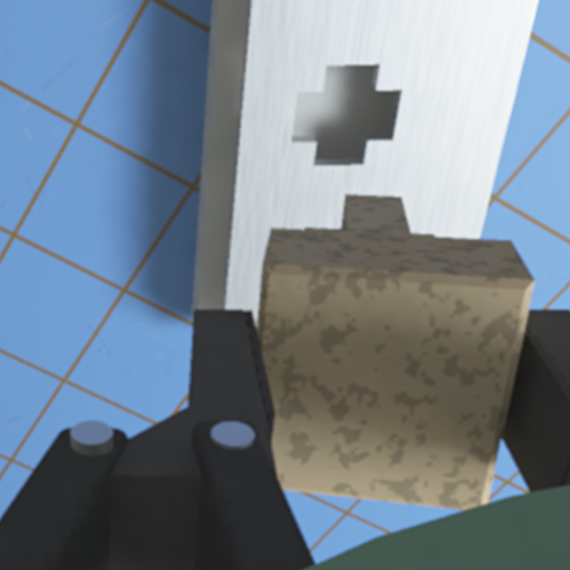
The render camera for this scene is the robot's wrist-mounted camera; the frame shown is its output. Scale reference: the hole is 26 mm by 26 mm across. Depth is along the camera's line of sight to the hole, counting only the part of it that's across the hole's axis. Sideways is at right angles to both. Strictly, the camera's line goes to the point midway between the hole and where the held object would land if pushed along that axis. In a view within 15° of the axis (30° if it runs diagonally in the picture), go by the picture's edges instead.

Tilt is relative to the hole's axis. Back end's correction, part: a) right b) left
a
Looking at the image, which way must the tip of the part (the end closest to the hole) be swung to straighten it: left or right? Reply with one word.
left
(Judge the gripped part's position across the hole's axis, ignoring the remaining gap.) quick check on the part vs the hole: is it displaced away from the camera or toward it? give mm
toward the camera, 10.9 mm
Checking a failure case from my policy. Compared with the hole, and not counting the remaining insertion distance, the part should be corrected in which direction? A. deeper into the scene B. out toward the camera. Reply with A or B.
A
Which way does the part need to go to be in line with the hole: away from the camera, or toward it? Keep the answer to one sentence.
It needs to go away from the camera.
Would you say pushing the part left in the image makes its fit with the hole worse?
Yes
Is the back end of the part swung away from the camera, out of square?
No
